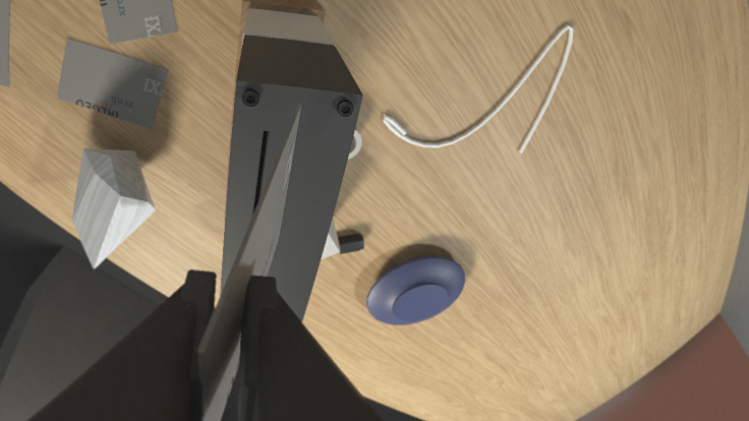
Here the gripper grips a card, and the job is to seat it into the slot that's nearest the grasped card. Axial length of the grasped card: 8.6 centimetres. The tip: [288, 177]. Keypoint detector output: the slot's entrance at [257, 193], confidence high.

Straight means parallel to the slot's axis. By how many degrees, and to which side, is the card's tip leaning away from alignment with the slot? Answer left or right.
13 degrees, right
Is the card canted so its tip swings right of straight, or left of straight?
Right
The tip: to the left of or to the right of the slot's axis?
Right
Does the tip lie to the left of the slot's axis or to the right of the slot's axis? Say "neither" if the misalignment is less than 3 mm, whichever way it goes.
Right
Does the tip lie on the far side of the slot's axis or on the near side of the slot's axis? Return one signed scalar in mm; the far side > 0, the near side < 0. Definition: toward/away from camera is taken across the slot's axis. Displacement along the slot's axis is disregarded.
-18.8
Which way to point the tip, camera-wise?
Toward the camera.
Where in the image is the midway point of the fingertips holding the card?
[228, 309]
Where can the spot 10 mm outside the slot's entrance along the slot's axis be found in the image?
[257, 209]
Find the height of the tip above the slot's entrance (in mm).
17.3
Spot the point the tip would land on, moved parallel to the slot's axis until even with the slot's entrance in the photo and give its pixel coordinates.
[285, 150]
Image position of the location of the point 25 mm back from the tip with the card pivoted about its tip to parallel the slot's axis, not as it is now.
[292, 226]
